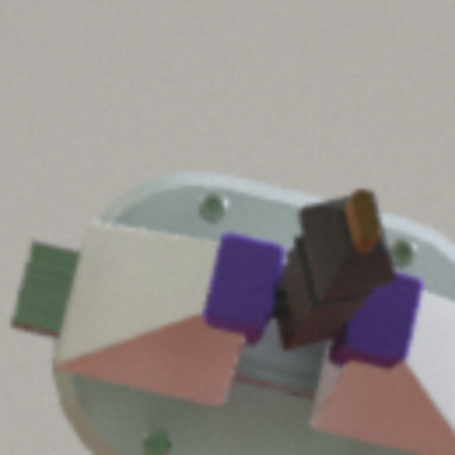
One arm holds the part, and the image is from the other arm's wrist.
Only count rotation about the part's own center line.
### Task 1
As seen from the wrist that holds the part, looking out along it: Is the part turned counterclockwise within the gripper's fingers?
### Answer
No
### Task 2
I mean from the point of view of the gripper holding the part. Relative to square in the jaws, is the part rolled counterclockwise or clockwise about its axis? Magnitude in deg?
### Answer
Clockwise, 27 deg
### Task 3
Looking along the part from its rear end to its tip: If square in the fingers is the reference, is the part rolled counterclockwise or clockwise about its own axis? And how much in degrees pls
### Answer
Clockwise, 27 deg
